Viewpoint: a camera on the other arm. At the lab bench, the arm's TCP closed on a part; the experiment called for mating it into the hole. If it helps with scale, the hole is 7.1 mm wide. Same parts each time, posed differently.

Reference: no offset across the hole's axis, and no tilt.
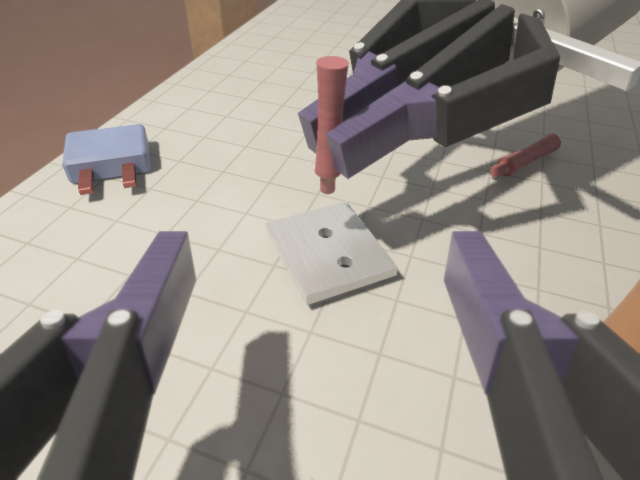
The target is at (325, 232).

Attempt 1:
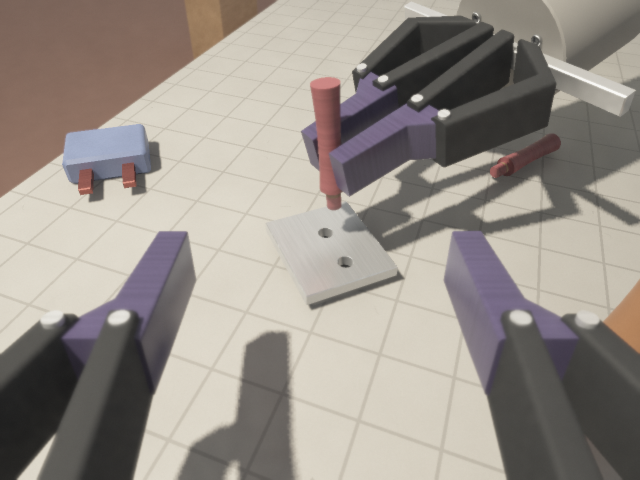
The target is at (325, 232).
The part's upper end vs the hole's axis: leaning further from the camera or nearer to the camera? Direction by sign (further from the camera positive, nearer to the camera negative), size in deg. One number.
3.6
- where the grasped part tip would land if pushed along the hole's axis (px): (332, 232)
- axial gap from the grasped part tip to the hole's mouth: 0.0162 m

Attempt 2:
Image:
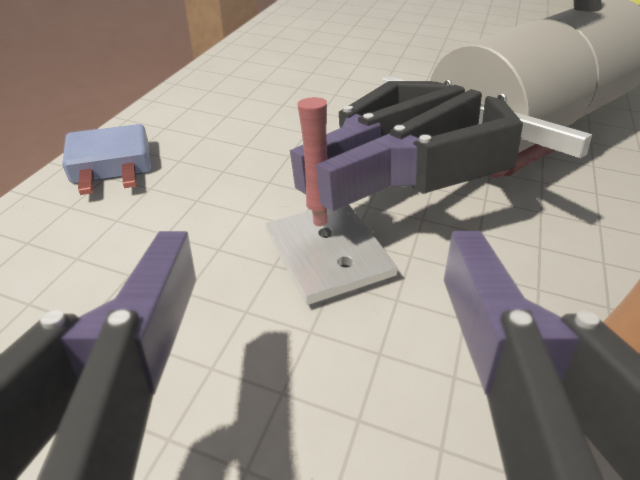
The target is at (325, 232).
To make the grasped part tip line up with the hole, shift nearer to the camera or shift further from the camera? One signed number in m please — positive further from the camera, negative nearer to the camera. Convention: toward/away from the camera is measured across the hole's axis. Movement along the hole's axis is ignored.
0.0022
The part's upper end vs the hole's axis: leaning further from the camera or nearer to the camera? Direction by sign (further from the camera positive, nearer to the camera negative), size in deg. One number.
5.5
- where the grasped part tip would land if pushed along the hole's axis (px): (319, 235)
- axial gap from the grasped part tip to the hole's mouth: 0.0082 m

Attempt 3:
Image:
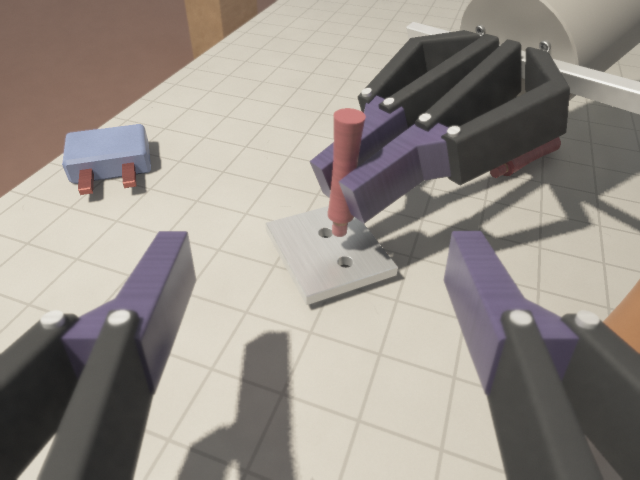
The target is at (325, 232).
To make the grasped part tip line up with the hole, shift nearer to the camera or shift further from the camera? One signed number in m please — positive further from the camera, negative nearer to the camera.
0.0102
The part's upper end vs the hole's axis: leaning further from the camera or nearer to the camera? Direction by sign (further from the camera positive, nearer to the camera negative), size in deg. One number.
0.4
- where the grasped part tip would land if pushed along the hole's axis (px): (338, 248)
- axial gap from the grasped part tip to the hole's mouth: 0.0099 m

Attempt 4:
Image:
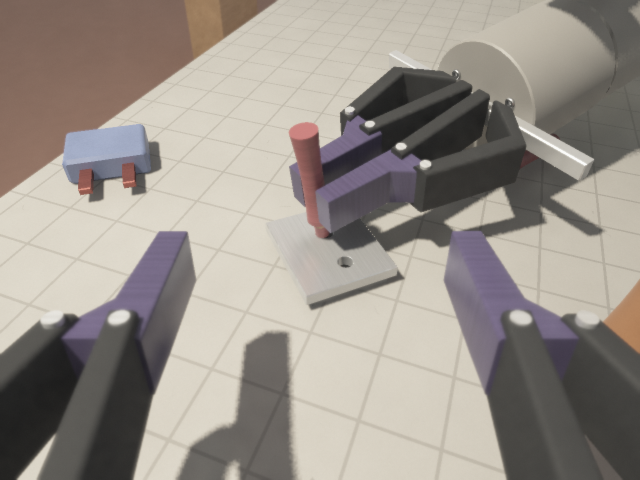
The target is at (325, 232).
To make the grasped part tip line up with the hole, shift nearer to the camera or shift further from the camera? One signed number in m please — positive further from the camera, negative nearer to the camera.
0.0012
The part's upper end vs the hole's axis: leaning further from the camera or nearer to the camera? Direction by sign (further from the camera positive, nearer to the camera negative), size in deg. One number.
-3.3
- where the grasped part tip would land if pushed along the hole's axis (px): (322, 234)
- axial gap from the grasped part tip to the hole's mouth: 0.0007 m

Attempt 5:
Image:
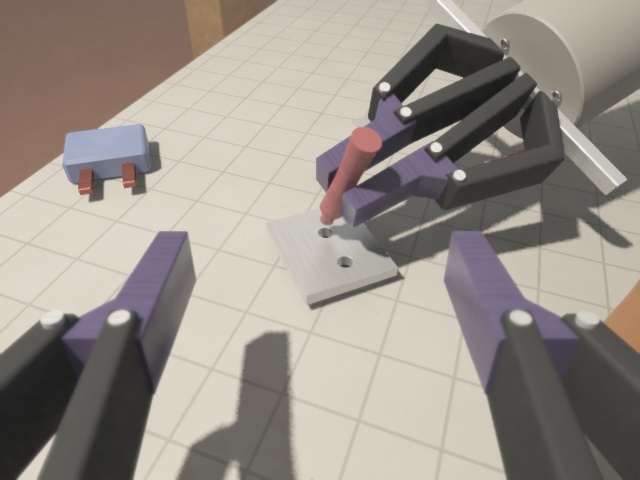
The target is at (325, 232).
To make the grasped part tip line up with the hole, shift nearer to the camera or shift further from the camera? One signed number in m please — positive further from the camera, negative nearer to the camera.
-0.0001
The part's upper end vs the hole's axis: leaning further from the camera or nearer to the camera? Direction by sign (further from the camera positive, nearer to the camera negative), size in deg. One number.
-16.9
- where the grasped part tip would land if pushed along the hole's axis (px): (326, 232)
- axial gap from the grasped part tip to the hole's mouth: 0.0080 m

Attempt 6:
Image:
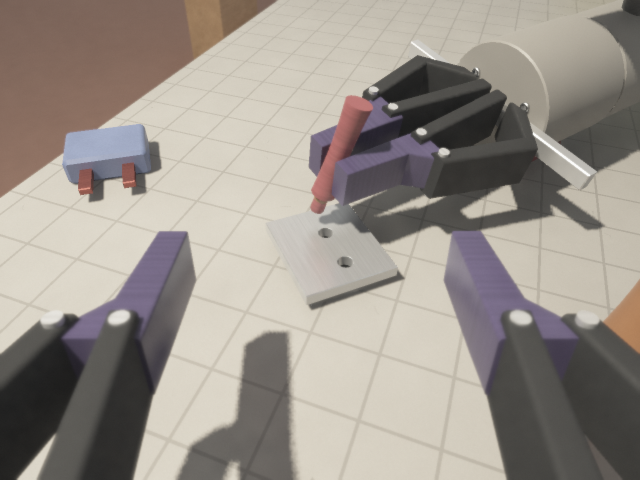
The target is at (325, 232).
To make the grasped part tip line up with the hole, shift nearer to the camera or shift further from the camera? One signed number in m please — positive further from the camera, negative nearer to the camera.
-0.0073
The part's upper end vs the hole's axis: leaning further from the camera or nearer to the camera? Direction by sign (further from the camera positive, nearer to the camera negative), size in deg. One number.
1.0
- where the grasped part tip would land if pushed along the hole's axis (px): (316, 222)
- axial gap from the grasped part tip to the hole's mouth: 0.0081 m

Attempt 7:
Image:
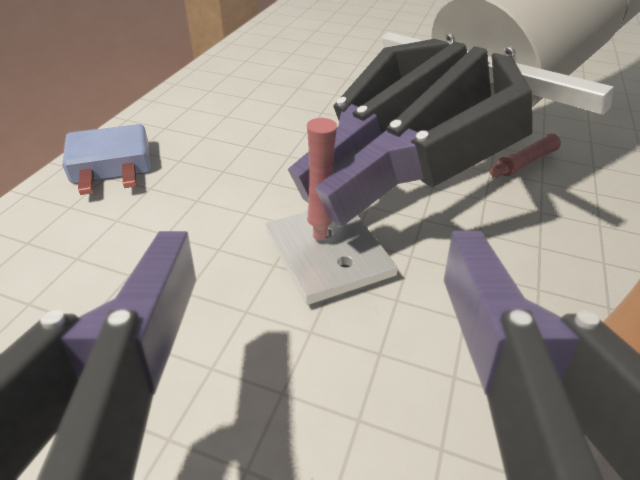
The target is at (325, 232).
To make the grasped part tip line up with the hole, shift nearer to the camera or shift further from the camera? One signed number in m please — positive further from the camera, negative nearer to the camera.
0.0056
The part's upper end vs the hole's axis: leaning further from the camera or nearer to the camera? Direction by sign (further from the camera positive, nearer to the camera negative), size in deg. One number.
0.5
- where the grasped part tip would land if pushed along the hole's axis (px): (319, 240)
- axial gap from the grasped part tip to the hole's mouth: 0.0030 m
